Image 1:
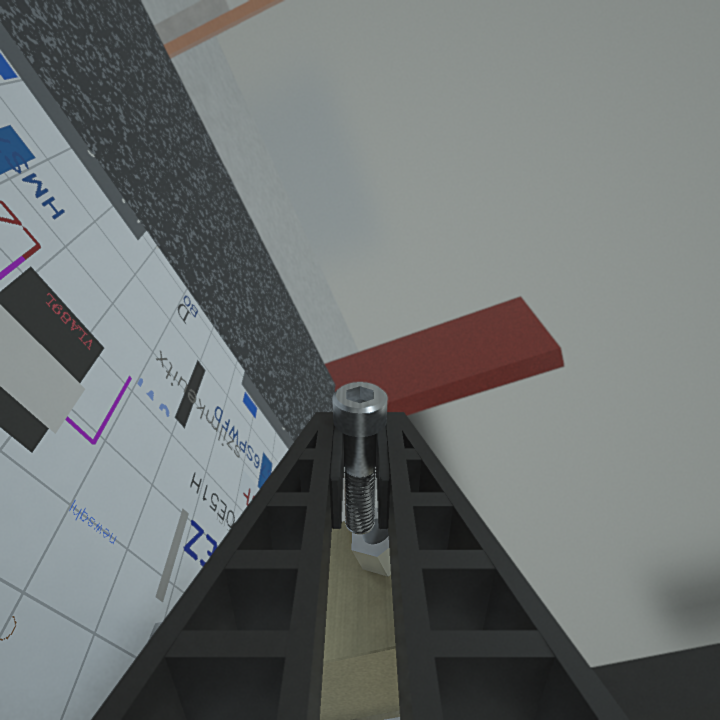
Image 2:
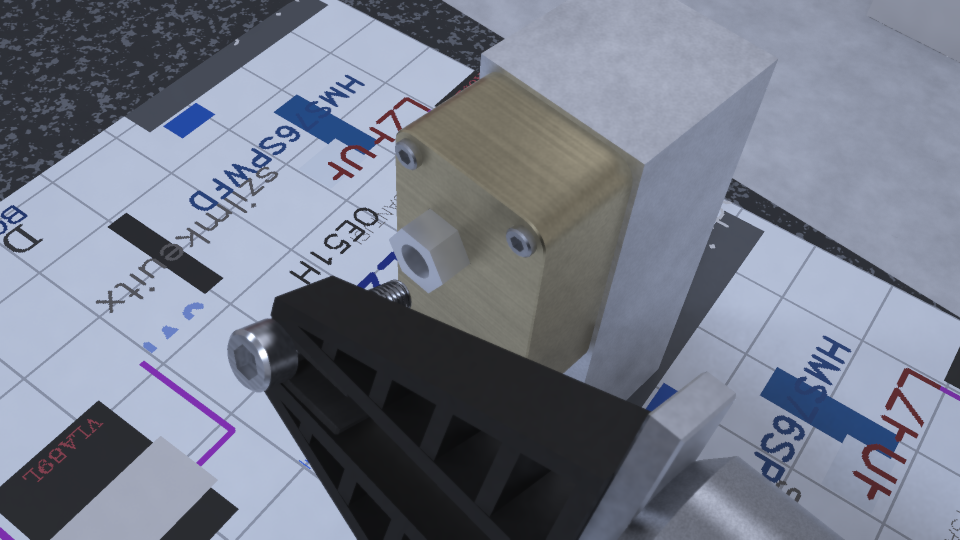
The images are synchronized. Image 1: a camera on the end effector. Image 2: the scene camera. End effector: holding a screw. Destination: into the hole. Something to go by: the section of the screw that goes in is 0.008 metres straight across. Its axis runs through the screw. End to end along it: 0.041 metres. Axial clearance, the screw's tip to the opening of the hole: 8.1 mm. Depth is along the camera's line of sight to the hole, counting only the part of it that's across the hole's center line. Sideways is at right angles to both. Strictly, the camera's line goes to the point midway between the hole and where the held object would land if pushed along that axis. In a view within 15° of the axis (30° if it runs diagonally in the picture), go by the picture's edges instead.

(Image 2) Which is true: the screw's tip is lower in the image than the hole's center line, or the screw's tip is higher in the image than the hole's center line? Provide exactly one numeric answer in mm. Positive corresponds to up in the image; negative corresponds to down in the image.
-4.0
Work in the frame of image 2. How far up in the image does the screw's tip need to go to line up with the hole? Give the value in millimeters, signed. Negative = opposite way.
+4.0
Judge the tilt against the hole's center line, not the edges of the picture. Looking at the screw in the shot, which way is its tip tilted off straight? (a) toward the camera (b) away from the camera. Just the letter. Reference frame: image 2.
b
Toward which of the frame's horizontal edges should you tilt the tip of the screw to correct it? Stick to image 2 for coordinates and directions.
Toward the top edge
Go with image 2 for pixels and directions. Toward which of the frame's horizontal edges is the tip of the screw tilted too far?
Toward the bottom edge
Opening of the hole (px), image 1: (376,530)
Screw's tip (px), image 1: (359,523)
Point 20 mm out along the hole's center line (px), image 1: (349,480)
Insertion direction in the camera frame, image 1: [0.37, 0.82, 0.44]
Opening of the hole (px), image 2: (415,261)
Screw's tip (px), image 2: (399,296)
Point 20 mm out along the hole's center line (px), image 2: (345,312)
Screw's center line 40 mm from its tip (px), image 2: (248,361)
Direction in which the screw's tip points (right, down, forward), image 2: [0.63, -0.28, 0.73]
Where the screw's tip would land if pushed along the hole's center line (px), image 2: (426,276)
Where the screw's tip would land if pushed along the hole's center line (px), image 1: (370,543)
